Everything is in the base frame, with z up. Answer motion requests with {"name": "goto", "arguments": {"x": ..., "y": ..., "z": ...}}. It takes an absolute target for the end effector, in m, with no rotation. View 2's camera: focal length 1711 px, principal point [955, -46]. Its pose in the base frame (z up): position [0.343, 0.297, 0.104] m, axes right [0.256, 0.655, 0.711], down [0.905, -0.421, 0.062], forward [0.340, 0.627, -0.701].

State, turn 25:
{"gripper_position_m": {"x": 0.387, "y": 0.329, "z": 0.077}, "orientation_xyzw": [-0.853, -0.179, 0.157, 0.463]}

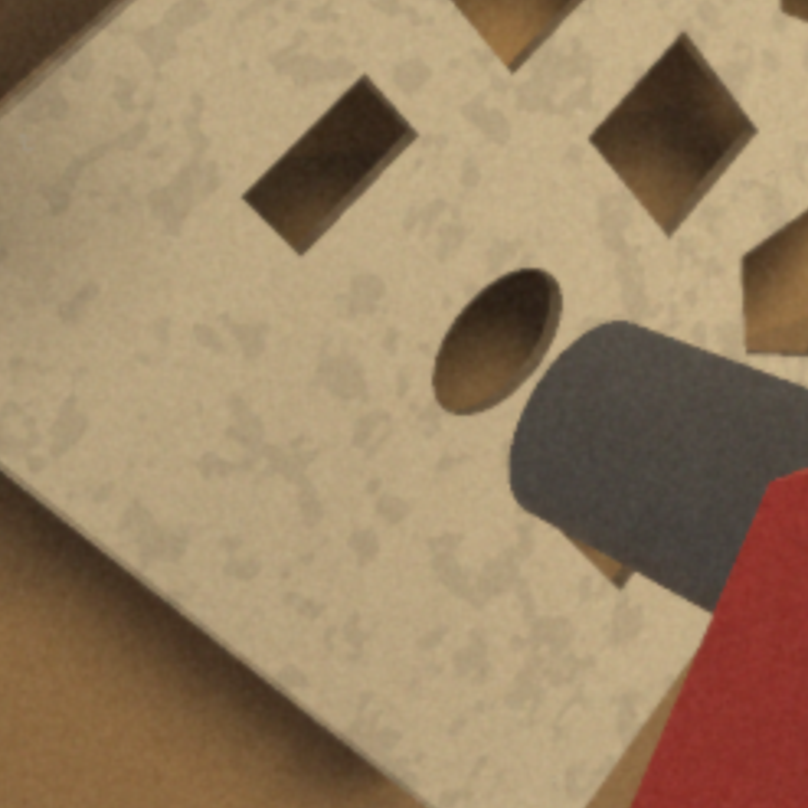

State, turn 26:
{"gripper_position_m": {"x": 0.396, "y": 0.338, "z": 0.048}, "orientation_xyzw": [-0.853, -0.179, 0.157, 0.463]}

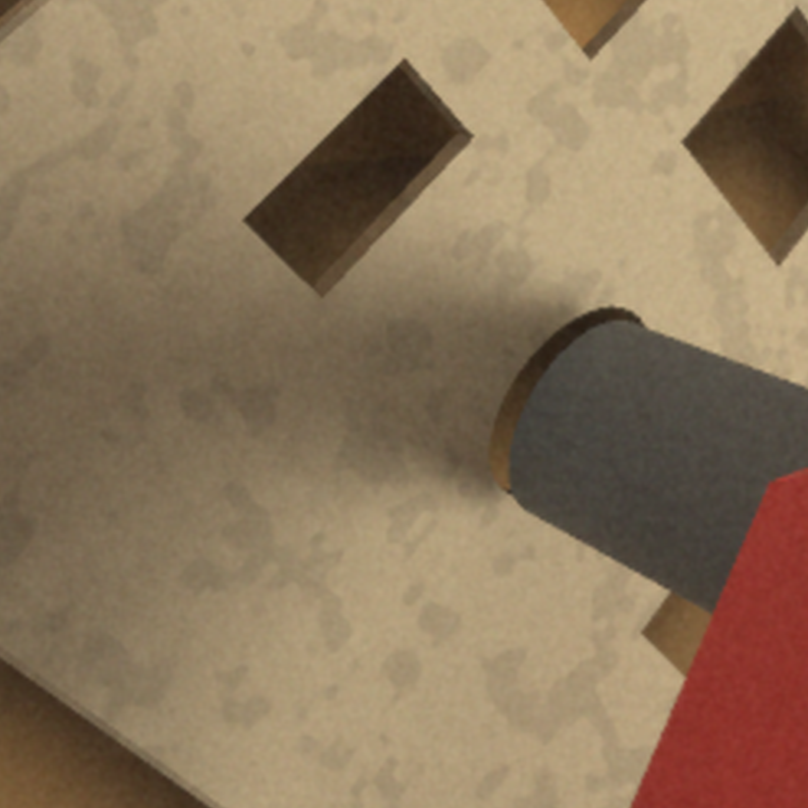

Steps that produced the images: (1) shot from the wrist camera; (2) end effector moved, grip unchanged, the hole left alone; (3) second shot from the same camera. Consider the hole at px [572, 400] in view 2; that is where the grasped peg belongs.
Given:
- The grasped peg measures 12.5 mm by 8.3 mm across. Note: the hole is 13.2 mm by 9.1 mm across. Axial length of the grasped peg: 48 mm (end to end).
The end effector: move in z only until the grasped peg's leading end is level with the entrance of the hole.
{"name": "goto", "arguments": {"x": 0.396, "y": 0.338, "z": 0.046}}
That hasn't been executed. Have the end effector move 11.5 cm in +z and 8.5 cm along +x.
{"name": "goto", "arguments": {"x": 0.481, "y": 0.338, "z": 0.163}}
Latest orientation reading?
[-0.853, -0.179, 0.157, 0.463]
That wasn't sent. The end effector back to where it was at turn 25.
{"name": "goto", "arguments": {"x": 0.387, "y": 0.329, "z": 0.077}}
